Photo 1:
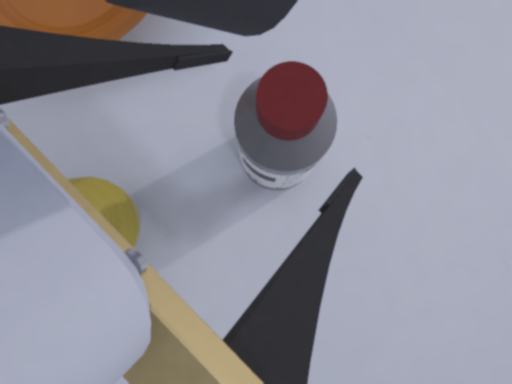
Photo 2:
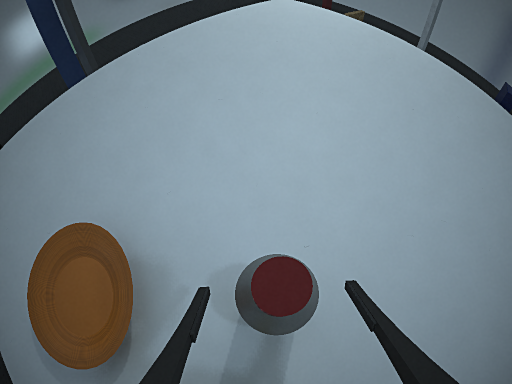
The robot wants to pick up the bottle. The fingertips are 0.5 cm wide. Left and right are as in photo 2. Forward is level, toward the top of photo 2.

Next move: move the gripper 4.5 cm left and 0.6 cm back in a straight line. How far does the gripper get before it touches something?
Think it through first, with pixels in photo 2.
Path of the gripper's tip: (278, 289) to (195, 298)
Height above the table: 8.7 cm to 8.7 cm
After 2.1 cm, a finger hits the bottle at (310, 296).
Answer: About 2.1 cm
